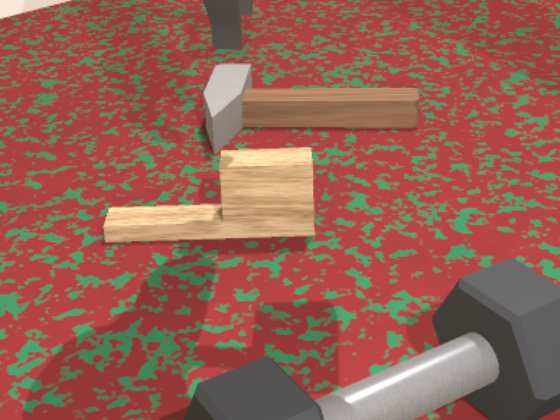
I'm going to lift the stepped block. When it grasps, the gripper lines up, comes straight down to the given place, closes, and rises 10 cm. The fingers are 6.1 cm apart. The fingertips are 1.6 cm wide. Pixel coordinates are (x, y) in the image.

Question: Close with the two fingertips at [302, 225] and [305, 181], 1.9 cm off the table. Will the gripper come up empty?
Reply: No
